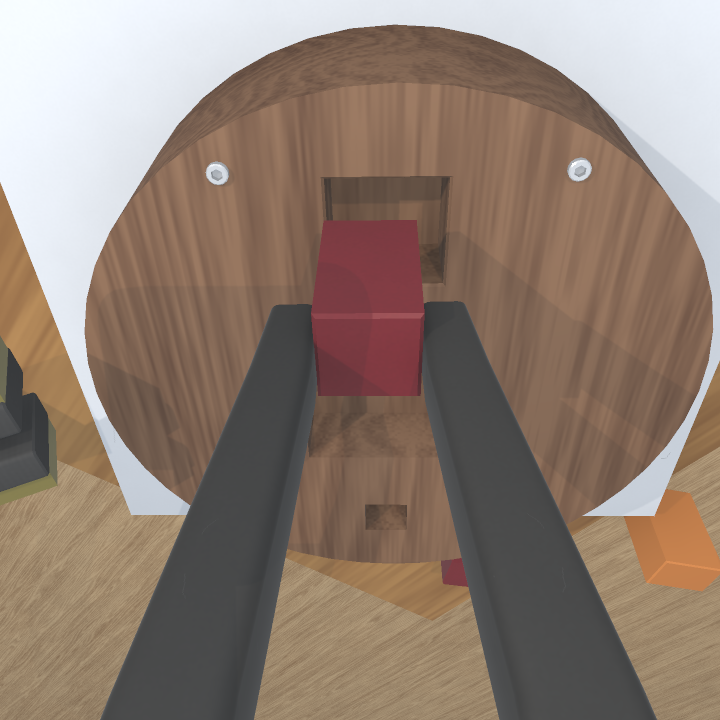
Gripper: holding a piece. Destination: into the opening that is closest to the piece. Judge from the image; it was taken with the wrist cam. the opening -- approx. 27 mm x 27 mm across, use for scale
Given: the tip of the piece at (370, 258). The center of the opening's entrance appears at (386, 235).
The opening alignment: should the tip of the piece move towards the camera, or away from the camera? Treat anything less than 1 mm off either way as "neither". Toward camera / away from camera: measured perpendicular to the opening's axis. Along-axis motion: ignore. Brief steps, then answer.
Tip at (370, 258), opening at (386, 235)
Gap along the axis ≈ 9.9 mm
Pushed straight in, it lands at (371, 235)
Its miss has a component of 0.4 px away from the camera
Scale that way ≈ 3.9 px/mm
Offset = 0.4 / 3.9 = 0.1 mm
=> neither

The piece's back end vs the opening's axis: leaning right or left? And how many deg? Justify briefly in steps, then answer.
Tip at (370, 258)
30 mm back along its center line: (368, 346)
If it were straight, that would be at (368, 346)
The difference has a component of 0.2 px left
At about 5.53 px/mm, that's 0.2 / 5.53 = 0.0 mm
Its back end leans asin(0.0 / 30) = 0° that way
=> 0°
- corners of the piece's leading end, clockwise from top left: (327, 222), (413, 221), (411, 292), (331, 293)
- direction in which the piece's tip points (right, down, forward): [0.02, -0.64, 0.77]
